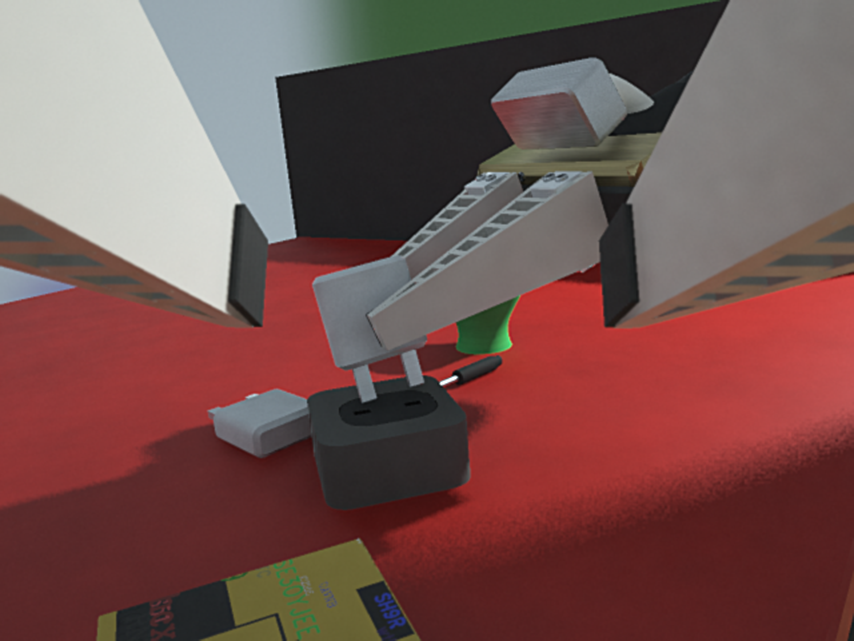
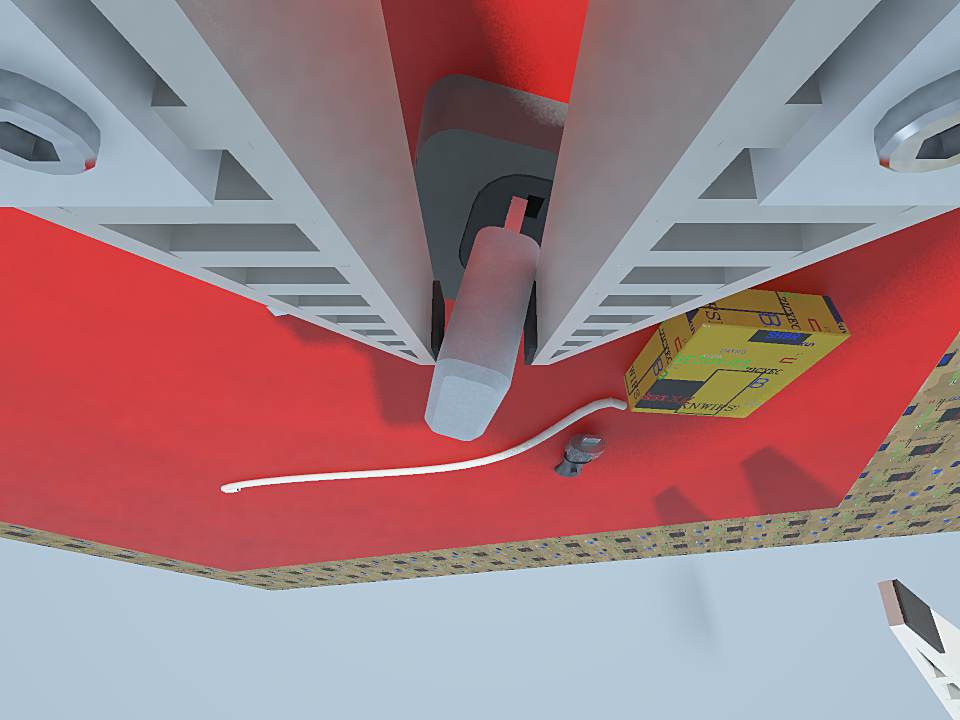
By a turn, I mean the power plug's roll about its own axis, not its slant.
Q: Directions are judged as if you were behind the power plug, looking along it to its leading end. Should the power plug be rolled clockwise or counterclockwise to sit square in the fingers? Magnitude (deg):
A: 11° counterclockwise
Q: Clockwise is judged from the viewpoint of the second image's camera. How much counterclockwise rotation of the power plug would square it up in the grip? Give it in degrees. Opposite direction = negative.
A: 11
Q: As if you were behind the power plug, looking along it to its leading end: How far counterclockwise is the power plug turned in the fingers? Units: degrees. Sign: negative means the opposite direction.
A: -11
